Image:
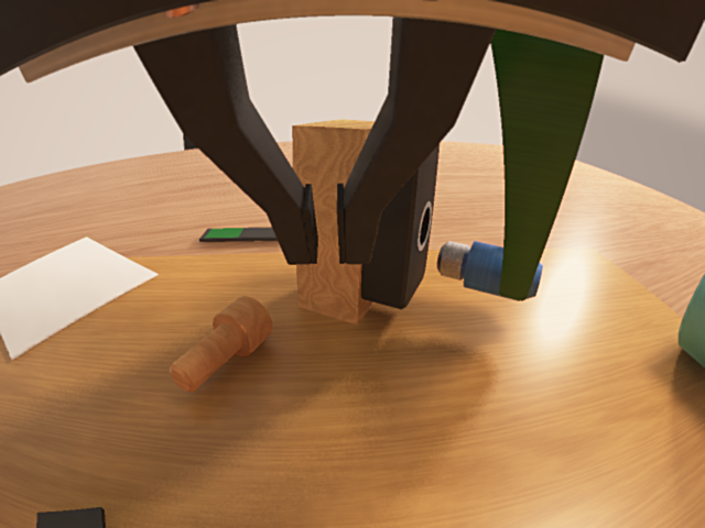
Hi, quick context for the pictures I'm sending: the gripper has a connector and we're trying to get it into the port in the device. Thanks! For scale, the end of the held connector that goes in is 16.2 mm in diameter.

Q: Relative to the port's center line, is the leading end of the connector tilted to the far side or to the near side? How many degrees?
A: 5 degrees to the far side
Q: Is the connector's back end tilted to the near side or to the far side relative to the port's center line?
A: near side
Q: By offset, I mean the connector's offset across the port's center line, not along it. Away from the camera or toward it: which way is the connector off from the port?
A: away
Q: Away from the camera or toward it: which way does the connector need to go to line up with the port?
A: toward
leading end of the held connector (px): (440, 257)
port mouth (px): (425, 226)
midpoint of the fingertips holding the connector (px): (515, 282)
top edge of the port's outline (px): (428, 207)
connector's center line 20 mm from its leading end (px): (482, 267)
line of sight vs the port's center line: 79 degrees
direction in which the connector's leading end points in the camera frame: [-0.87, -0.22, 0.44]
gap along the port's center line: 7.1 mm
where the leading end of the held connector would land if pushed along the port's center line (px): (425, 254)
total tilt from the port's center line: 5 degrees
